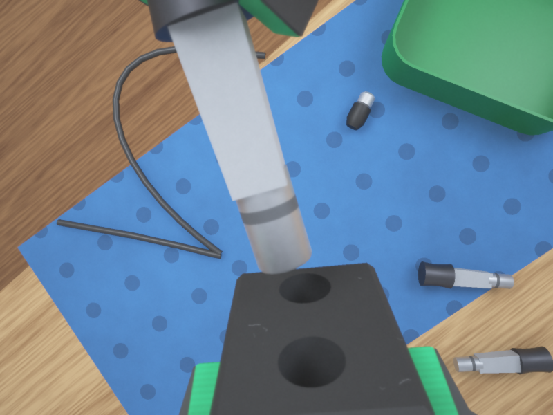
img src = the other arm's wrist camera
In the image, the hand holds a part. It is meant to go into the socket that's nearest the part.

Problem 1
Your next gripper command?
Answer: Tilt the part's back end 10° to the right and 7° toward the viewer, pivoting on its tip. Move the part 4.1 mm to the right and 5.2 mm away from the viewer. Then push it straight in.
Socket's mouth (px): [304, 287]
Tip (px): [285, 260]
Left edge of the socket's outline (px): [279, 290]
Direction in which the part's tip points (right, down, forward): [0.29, 0.92, 0.25]
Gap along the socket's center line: 11.7 mm
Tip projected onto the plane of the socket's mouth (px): [290, 300]
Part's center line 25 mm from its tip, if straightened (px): [273, 161]
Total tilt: 13°
